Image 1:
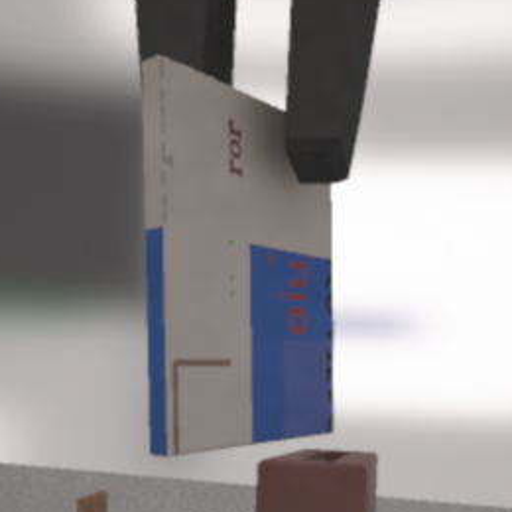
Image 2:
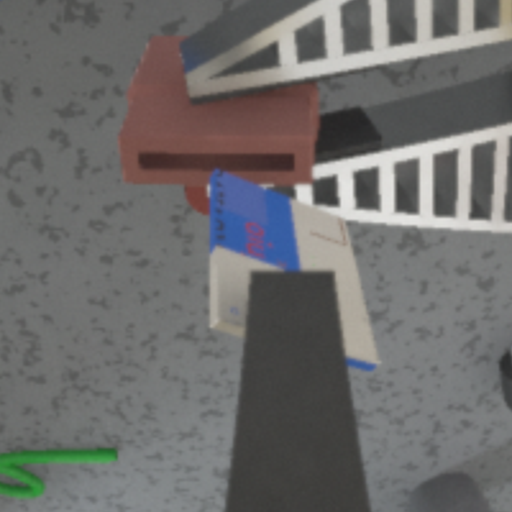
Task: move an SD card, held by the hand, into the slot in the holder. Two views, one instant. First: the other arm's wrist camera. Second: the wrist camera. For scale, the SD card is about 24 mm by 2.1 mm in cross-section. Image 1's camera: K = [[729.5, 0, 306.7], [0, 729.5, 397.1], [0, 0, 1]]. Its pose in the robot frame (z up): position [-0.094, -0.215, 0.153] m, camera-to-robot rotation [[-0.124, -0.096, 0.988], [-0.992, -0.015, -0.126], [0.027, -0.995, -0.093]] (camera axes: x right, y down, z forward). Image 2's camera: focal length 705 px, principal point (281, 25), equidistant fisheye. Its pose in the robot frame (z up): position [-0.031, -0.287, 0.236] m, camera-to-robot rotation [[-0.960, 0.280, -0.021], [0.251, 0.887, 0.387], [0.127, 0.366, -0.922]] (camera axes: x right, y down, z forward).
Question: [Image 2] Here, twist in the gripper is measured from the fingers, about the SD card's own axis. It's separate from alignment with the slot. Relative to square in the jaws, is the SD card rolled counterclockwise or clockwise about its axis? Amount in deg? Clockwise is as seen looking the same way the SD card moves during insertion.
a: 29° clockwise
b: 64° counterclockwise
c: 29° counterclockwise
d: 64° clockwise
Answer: a

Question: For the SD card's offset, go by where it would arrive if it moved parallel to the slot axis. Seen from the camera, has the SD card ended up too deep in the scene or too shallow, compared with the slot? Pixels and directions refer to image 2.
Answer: Too deep

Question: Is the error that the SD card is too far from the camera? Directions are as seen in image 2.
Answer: Yes

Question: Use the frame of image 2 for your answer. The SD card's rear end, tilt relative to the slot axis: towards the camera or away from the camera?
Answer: away

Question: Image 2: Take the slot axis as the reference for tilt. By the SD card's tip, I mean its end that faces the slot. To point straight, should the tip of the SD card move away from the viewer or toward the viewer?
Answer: away

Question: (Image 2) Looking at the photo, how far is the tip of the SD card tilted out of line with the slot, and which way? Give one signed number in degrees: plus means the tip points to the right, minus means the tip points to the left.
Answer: -5°

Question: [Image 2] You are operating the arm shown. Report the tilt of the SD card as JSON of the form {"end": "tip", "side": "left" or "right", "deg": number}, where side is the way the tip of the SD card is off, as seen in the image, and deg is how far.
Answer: {"end": "tip", "side": "left", "deg": 5}

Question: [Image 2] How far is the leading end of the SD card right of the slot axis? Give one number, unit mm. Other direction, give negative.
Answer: 11

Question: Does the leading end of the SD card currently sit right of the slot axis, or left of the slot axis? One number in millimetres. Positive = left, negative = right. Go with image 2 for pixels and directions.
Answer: -11

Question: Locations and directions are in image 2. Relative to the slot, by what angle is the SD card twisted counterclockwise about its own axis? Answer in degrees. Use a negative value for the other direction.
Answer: -29

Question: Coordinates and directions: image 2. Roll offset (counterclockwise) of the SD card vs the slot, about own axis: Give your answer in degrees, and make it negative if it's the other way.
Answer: -29
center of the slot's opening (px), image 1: (328, 455)
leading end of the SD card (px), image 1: (254, 442)
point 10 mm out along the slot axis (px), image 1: (332, 362)
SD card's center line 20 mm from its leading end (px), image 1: (251, 230)
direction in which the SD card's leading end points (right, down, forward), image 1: [0.01, 1.00, 0.04]
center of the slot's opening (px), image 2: (215, 162)
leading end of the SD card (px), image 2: (278, 198)
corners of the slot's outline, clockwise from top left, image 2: (137, 152), (294, 154), (293, 171), (139, 169)
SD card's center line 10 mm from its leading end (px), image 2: (284, 238)
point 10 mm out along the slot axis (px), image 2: (210, 198)
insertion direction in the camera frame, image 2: [0.00, -0.37, 0.93]
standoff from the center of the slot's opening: 1 mm
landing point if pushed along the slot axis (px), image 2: (278, 194)
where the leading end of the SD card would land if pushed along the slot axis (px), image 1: (253, 456)
